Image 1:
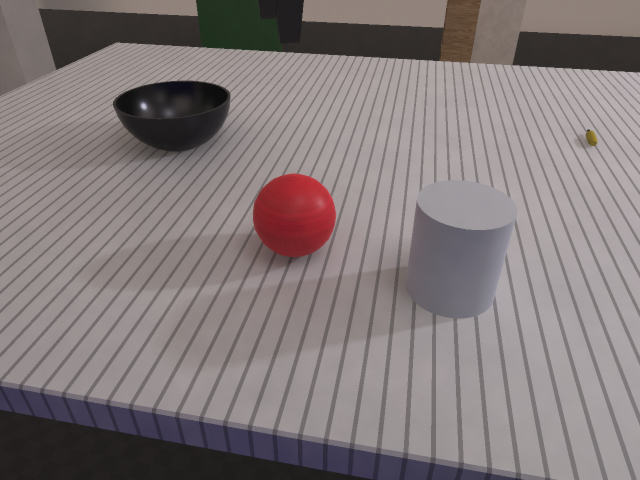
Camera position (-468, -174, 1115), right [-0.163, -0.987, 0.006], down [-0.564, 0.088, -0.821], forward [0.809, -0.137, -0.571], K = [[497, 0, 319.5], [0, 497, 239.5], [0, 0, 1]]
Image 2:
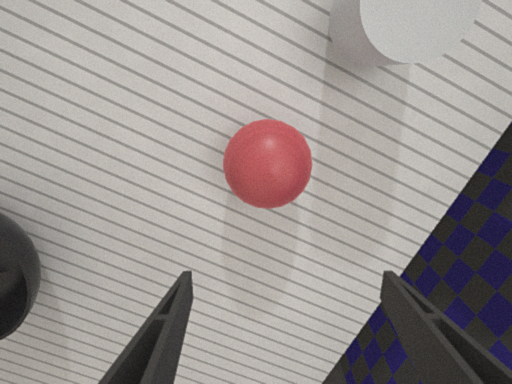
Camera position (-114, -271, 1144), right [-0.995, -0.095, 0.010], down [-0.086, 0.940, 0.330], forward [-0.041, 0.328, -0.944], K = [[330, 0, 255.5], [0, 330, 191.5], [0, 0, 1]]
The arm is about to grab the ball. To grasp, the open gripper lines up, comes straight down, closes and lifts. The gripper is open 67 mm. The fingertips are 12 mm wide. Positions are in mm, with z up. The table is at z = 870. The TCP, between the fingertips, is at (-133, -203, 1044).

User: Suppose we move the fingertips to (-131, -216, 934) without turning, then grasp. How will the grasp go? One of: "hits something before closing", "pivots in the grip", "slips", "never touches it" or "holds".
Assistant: slips

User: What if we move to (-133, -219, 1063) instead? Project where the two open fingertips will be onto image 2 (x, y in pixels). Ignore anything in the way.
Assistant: (182, 276) and (418, 276)

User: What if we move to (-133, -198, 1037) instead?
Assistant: (195, 282) and (371, 282)
